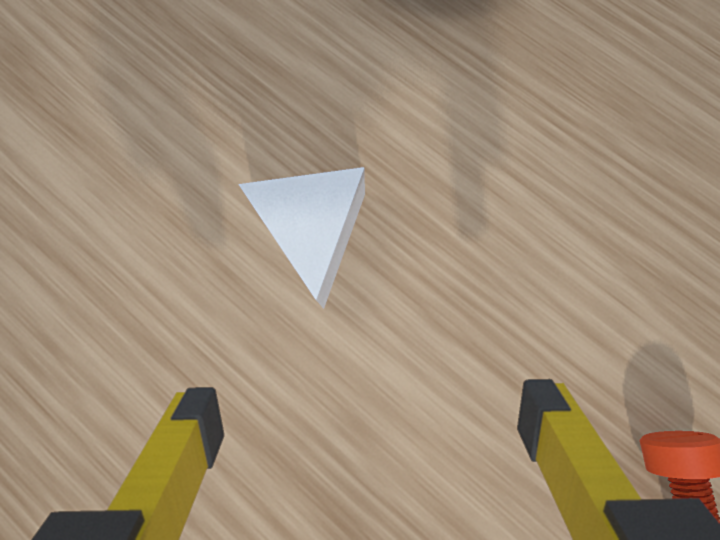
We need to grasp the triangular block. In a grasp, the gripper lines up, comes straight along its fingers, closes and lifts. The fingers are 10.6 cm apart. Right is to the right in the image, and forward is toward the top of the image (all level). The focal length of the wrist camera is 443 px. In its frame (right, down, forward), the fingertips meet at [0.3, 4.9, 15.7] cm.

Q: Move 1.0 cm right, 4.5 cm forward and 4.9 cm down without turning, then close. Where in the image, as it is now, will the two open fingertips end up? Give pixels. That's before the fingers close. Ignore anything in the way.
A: [279, 304] and [499, 298]

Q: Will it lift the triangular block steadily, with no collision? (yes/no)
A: no

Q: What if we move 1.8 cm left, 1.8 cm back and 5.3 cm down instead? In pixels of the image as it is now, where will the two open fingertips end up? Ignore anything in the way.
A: [216, 439] and [444, 434]
